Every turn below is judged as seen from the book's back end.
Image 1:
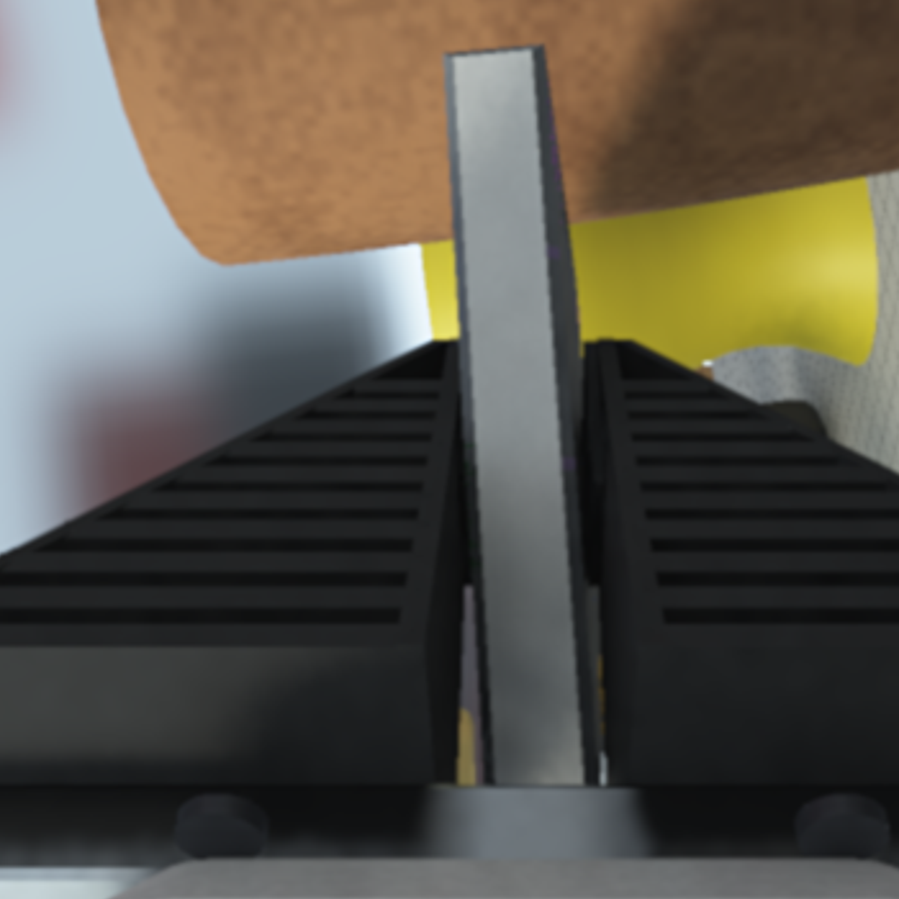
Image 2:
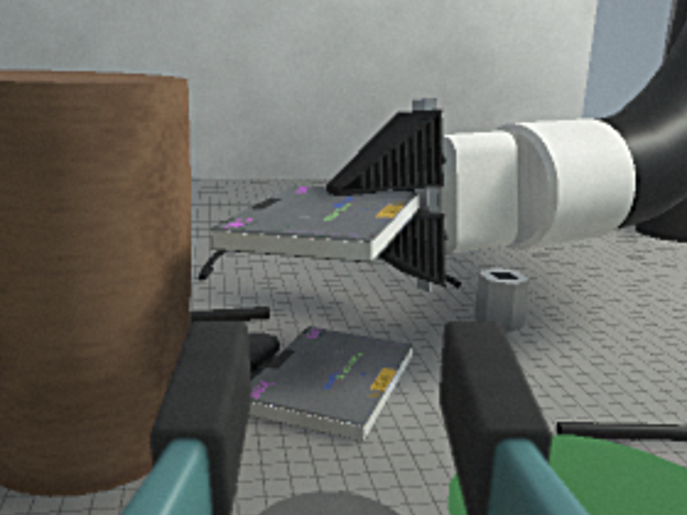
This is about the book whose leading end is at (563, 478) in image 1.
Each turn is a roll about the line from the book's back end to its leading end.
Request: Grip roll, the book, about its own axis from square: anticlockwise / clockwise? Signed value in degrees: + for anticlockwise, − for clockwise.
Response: 4

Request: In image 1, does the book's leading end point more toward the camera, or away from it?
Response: away
